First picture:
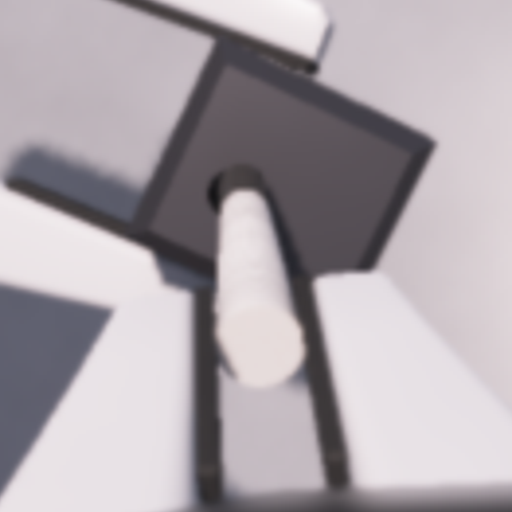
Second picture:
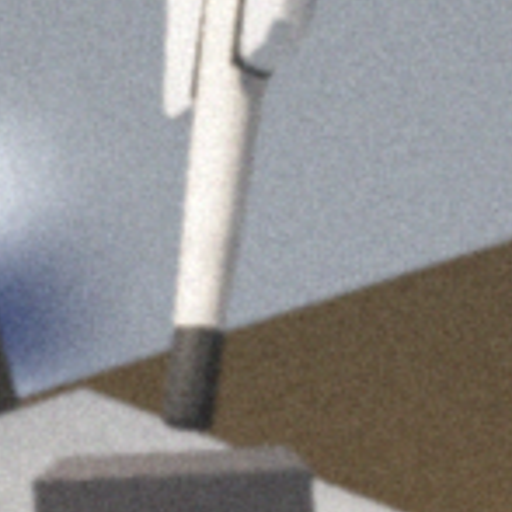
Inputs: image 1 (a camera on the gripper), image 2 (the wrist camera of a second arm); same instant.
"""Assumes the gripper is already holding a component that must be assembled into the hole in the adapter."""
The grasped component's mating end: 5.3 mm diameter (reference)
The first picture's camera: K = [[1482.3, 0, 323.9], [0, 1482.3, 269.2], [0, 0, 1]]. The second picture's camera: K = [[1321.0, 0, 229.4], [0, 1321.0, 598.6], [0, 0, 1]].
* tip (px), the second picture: (187, 426)
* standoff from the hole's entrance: 3 mm
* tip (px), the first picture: (242, 185)
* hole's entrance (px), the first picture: (233, 194)
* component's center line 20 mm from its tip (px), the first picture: (248, 245)
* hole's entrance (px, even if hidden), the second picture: (205, 456)
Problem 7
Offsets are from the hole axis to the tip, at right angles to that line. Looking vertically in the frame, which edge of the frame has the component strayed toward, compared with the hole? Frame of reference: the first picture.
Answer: The top edge
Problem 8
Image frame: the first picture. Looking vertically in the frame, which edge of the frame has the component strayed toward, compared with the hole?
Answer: The top edge
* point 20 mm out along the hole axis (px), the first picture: (227, 216)
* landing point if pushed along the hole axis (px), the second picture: (188, 458)
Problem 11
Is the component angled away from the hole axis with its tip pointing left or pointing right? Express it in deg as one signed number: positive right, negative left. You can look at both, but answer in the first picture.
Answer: -3.0
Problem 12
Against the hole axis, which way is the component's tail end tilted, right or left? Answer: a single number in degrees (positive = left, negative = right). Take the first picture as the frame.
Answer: -3.0
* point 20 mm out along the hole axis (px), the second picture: (198, 257)
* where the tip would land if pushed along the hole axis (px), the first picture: (242, 182)
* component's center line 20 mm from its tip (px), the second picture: (212, 237)
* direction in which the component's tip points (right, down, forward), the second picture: [-0.12, 0.99, -0.12]
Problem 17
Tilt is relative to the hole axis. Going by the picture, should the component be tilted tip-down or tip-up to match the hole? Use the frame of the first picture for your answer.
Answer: tip-down
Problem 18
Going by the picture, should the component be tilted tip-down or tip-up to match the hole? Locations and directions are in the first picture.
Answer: tip-down
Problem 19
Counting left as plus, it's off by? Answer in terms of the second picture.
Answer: 2 mm
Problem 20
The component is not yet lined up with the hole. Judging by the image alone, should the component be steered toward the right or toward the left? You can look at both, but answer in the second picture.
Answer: Toward the right
